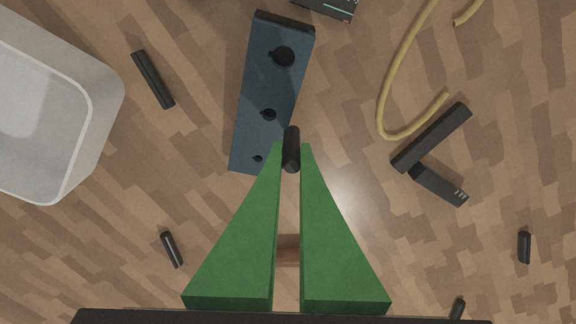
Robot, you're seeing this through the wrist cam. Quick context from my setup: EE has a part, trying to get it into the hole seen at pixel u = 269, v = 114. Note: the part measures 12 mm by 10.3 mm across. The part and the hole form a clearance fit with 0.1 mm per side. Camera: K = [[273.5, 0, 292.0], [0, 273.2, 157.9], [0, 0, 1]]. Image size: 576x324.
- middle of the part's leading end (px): [293, 130]
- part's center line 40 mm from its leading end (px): [292, 165]
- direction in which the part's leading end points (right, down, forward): [0.02, -0.62, 0.78]
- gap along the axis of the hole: 1.7 mm
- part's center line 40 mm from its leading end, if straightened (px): [292, 165]
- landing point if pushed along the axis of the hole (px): [293, 129]
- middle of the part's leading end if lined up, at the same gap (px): [268, 115]
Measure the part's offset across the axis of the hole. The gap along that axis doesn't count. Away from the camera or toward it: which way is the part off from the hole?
away
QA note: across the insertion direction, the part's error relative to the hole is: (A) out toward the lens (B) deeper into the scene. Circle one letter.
B
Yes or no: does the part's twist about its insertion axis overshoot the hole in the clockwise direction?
No
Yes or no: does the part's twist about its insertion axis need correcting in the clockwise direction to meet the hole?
Yes
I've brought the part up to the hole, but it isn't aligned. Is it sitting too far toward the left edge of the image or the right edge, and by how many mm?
The right edge, 18.4 mm
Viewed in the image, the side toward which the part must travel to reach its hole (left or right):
Left
